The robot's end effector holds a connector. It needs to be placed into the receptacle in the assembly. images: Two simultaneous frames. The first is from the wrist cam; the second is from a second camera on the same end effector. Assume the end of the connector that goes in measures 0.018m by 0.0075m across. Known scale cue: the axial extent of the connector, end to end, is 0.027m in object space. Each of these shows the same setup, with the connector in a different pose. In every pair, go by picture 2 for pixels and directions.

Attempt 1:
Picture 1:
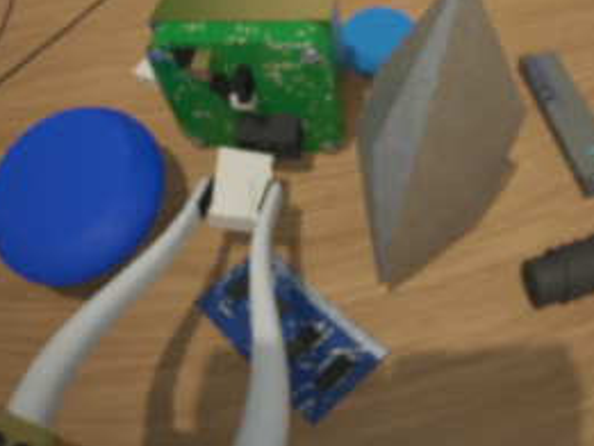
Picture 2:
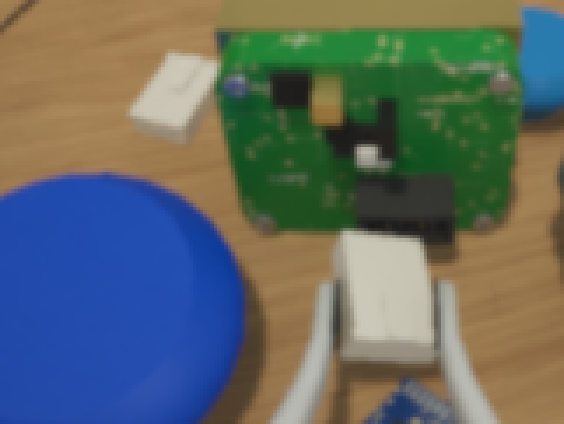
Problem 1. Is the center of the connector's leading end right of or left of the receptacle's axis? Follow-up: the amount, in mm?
left, 7 mm
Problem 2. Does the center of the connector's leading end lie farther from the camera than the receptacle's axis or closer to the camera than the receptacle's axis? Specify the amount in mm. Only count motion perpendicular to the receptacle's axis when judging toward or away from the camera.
closer, 3 mm
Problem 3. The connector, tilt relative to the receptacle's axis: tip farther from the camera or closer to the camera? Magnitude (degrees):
farther, 2°
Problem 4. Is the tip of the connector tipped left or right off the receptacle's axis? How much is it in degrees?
left, 8°
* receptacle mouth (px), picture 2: (405, 231)
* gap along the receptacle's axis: 6 mm

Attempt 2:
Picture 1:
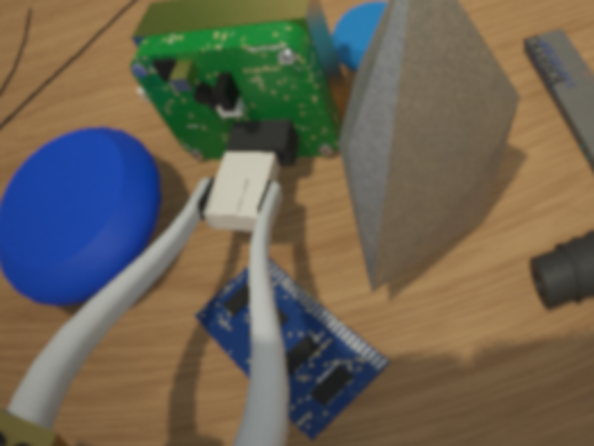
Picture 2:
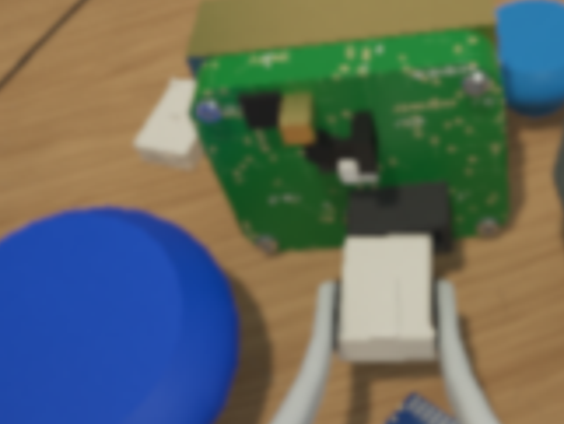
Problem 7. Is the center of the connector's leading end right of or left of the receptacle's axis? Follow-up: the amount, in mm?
left, 3 mm
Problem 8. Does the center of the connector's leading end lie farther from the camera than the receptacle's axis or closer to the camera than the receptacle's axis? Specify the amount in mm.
0 mm
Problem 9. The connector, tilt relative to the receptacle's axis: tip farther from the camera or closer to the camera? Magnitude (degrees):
farther, 6°
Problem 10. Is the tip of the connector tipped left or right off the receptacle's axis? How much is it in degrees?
right, 2°
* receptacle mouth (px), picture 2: (401, 243)
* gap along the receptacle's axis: 1 mm

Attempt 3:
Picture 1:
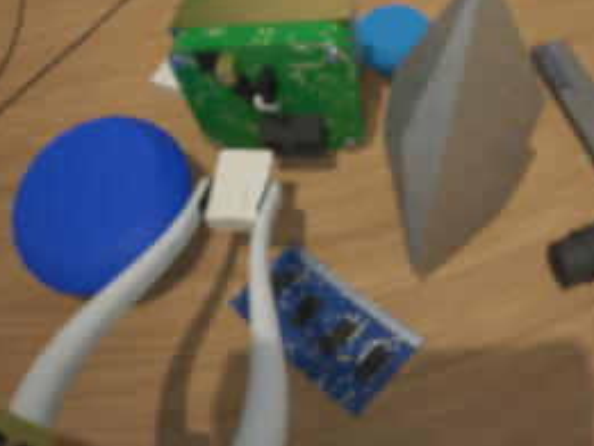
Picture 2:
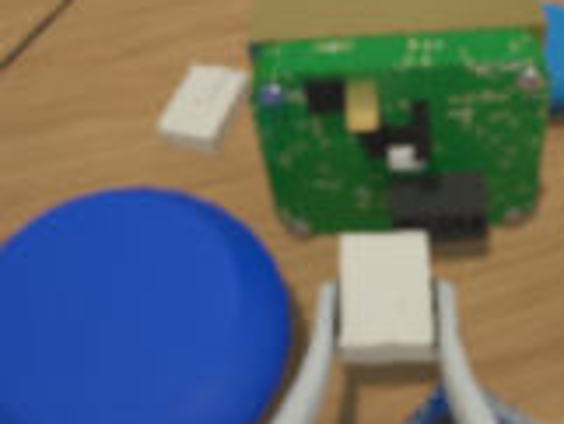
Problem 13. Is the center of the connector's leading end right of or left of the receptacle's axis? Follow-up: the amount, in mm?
left, 13 mm
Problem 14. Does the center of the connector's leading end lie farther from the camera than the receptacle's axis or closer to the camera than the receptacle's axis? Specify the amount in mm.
closer, 8 mm
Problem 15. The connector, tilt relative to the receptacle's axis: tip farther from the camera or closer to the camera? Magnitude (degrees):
0°
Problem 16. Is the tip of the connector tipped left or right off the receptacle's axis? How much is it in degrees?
0°
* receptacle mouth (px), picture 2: (440, 228)
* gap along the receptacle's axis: 8 mm

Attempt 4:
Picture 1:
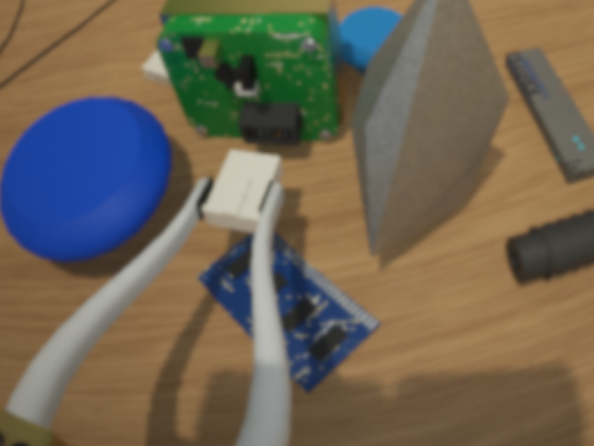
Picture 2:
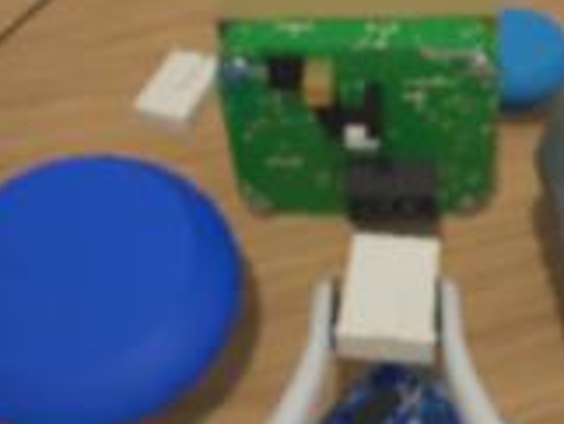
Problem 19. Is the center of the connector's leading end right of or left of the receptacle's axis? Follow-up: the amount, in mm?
right, 1 mm
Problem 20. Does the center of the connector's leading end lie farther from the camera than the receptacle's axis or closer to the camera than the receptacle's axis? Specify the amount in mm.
closer, 8 mm
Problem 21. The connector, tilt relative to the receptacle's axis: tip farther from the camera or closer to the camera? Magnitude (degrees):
farther, 5°
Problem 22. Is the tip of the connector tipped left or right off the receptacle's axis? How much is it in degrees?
right, 5°
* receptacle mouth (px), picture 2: (392, 209)
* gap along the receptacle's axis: 17 mm

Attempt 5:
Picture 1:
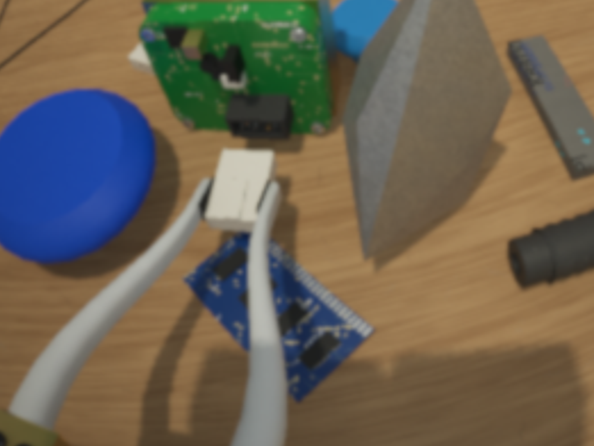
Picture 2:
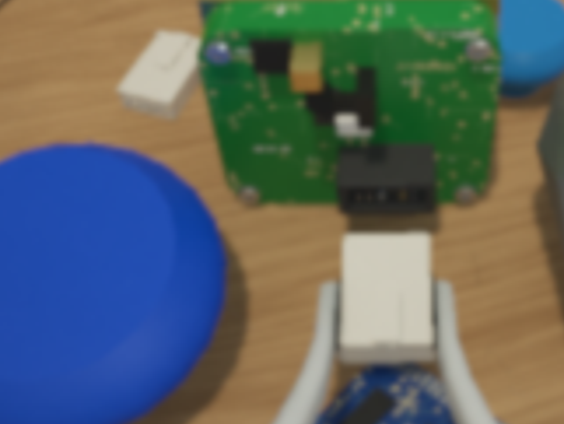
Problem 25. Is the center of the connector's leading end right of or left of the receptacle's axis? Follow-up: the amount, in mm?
0 mm
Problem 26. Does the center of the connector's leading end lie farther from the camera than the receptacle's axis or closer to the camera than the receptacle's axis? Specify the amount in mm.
0 mm
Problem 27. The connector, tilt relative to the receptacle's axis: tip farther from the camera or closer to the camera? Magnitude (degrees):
0°
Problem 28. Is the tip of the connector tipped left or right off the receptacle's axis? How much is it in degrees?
0°
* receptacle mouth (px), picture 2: (386, 200)
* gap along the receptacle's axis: 12 mm
